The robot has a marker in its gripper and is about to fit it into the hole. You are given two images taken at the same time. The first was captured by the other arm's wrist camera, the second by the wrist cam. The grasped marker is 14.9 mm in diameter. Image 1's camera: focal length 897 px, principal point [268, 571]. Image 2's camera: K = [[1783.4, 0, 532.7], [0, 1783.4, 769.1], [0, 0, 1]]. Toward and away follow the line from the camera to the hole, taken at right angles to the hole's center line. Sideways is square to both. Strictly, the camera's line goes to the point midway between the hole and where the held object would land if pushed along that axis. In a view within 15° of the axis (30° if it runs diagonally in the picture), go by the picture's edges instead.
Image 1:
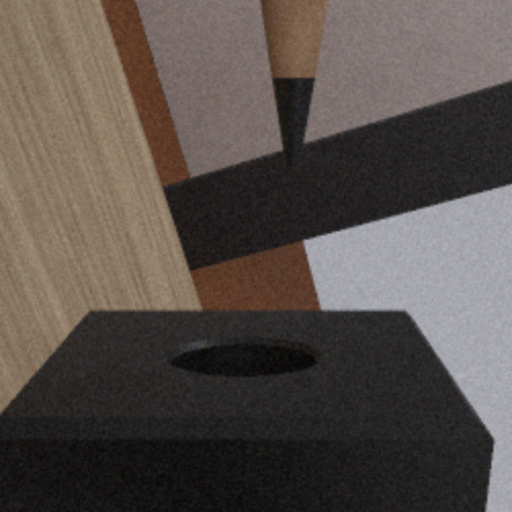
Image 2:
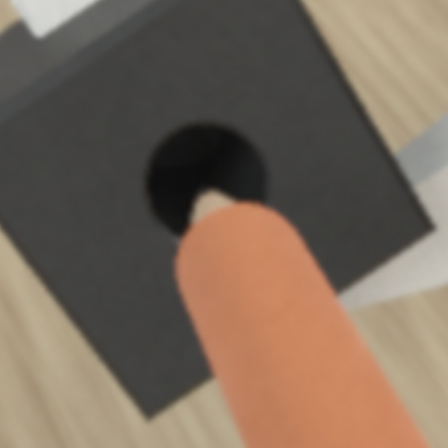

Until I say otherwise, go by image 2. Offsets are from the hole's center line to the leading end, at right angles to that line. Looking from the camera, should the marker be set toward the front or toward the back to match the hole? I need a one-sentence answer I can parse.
It should be set toward the back.

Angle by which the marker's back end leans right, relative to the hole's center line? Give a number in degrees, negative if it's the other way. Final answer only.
0

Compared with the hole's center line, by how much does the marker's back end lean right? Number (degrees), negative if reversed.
0
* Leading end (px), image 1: [292, 165]
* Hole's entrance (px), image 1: [244, 355]
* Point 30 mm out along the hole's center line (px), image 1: [240, 58]
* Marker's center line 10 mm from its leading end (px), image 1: [293, 56]
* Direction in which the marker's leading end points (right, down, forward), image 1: [0.00, 0.88, 0.47]
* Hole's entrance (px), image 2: [208, 187]
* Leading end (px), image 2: [204, 194]
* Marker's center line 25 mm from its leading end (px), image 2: [232, 250]
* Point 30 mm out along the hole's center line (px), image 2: [239, 250]
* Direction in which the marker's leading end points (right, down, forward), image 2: [-0.28, -0.52, 0.80]
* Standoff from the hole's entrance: 20 mm
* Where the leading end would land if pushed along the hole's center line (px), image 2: [185, 155]
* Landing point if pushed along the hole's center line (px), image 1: [290, 354]
